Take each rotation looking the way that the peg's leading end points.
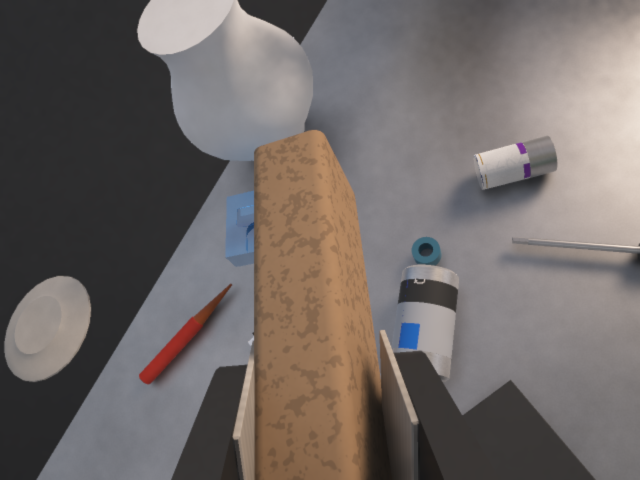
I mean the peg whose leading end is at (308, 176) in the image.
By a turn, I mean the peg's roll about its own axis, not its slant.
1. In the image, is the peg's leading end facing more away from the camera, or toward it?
away

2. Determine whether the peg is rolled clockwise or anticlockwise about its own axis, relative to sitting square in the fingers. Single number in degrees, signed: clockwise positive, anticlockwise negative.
-18

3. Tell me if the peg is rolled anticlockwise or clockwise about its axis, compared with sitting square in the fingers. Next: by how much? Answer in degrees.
anticlockwise, 18°
